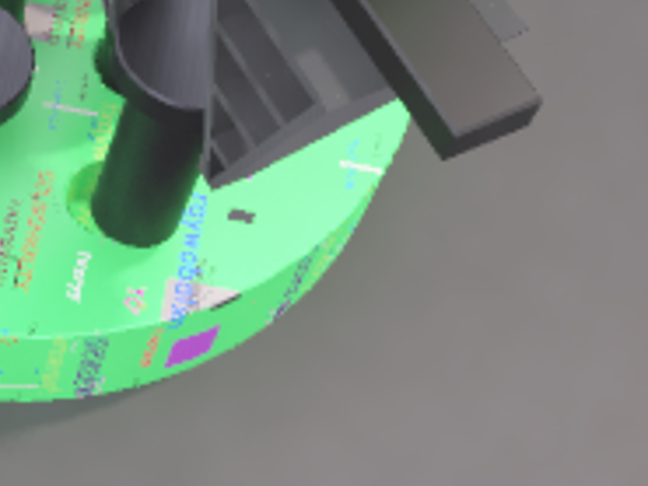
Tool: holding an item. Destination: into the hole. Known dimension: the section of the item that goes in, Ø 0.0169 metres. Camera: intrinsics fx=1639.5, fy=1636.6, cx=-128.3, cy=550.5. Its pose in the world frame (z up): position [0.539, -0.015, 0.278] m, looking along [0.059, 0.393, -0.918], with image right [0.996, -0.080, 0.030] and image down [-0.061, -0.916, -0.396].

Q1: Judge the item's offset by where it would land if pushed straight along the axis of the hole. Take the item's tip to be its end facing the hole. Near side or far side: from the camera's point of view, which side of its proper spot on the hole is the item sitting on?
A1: Near side
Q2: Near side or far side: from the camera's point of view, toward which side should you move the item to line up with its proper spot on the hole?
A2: Far side
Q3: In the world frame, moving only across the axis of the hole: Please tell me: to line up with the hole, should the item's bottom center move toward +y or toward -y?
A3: +y
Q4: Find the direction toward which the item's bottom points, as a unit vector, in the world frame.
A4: [-0.09, -0.09, -0.99]
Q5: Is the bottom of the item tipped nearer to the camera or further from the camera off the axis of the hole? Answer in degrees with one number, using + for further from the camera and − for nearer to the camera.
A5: -7
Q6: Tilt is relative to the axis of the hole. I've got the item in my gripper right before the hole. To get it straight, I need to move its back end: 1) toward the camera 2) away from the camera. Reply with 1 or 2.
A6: 1
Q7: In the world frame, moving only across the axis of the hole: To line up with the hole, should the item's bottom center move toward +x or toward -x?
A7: -x
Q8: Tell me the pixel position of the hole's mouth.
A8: (114, 195)
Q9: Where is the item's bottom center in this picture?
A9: (134, 211)
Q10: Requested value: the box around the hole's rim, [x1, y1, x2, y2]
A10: [67, 157, 161, 235]
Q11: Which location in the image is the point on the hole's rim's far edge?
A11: (124, 159)
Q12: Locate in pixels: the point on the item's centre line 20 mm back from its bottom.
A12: (163, 135)
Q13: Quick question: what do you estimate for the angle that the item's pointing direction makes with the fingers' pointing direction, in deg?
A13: 10
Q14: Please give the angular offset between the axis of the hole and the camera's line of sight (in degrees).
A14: 37
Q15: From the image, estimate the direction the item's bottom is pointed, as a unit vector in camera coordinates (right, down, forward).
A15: [-0.11, 0.48, 0.87]
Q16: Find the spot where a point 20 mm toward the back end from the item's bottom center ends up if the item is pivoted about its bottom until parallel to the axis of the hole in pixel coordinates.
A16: (155, 143)
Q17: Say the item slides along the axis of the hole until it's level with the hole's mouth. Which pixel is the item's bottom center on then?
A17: (130, 224)
